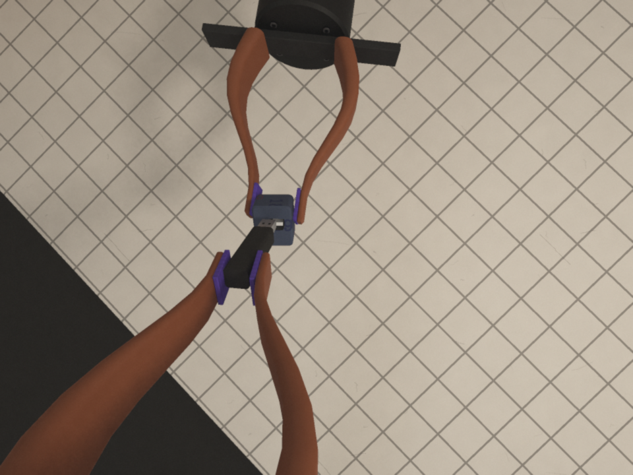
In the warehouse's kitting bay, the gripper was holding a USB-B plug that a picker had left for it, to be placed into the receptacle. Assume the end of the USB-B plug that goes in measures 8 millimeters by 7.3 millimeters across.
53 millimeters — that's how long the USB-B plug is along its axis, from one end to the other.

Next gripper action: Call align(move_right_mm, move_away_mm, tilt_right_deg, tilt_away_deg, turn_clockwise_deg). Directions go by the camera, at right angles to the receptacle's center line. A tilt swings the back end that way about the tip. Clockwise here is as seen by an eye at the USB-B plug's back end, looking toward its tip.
align(4.2, 1.4, 8, 3, 0)
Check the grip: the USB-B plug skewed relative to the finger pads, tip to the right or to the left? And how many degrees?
right, 7 degrees
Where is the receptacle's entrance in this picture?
(277,224)
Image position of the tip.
(269,224)
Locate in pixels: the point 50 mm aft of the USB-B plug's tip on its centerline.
(238,274)
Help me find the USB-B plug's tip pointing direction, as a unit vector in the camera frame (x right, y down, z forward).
[0.14, -0.46, 0.87]
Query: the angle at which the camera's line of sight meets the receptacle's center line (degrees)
32 degrees
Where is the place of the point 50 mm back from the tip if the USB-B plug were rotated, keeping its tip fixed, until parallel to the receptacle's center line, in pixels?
(253,282)
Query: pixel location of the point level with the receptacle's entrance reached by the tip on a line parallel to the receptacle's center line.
(270,220)
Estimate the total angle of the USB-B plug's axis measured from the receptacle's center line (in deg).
8 degrees
